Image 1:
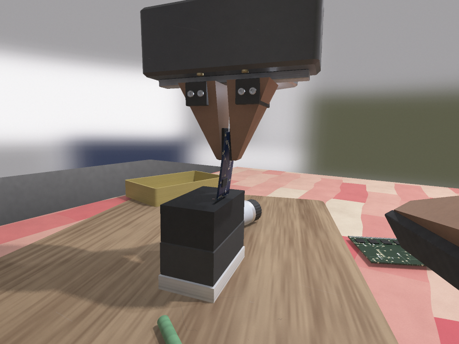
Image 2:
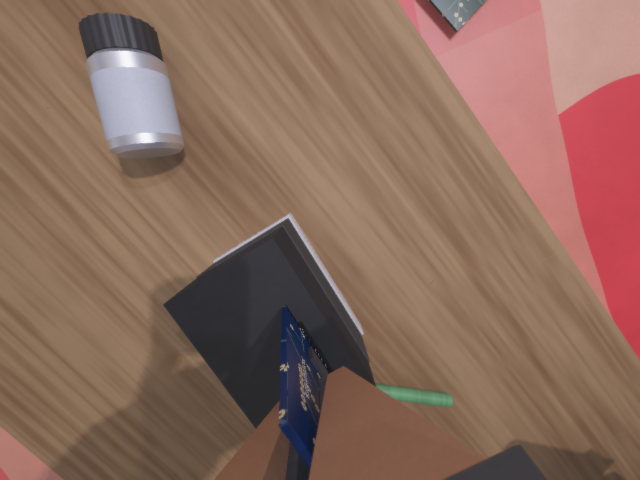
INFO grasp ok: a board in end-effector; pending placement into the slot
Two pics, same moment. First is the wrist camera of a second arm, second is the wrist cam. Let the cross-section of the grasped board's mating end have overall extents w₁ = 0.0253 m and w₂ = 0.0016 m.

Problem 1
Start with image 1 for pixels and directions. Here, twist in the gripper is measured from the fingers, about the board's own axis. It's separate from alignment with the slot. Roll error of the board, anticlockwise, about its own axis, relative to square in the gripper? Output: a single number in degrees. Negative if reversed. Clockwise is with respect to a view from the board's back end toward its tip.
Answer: 0
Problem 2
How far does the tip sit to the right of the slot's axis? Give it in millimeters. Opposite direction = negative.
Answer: 3.2
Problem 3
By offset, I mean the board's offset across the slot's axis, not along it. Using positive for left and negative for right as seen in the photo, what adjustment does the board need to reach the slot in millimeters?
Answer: +3.2 mm
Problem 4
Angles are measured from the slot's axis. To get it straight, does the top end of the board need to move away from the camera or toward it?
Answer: Away
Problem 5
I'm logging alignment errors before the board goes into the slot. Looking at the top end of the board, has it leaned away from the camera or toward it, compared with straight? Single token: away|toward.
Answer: toward
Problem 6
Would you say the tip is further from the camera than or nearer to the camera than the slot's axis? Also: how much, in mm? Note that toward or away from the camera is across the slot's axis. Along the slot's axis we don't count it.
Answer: 8.2 mm further
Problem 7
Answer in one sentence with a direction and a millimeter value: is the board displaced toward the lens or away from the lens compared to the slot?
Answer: It is displaced 8.2 mm away from the lens.
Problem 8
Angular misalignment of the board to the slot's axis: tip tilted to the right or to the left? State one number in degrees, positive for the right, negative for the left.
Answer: -6
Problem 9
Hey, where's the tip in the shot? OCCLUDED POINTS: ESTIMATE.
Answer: [222, 196]
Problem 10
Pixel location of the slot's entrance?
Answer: [218, 200]
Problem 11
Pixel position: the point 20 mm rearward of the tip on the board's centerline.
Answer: [226, 173]
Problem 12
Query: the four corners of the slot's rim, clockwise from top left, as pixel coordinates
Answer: [210, 204], [223, 196], [225, 196], [213, 204]
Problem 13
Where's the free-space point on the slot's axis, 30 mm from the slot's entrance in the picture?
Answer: [219, 162]
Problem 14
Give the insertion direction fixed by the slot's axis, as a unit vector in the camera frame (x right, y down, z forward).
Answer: [-0.03, 0.99, 0.16]
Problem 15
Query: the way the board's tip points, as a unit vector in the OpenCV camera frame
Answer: [-0.14, 0.97, 0.20]
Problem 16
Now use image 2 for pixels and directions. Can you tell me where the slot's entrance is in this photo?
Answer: [317, 354]
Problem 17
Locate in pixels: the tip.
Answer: [304, 335]
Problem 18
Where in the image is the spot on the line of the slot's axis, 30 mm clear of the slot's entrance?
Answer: [318, 423]
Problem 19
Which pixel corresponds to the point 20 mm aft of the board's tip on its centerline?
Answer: [309, 368]
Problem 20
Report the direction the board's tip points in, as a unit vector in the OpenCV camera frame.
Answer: [-0.12, -0.12, 0.99]
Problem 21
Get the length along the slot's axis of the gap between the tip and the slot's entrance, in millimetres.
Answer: 1.0
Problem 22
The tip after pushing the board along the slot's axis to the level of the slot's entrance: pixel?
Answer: [304, 334]
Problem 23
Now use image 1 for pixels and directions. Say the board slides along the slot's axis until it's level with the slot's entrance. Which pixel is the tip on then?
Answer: [222, 197]
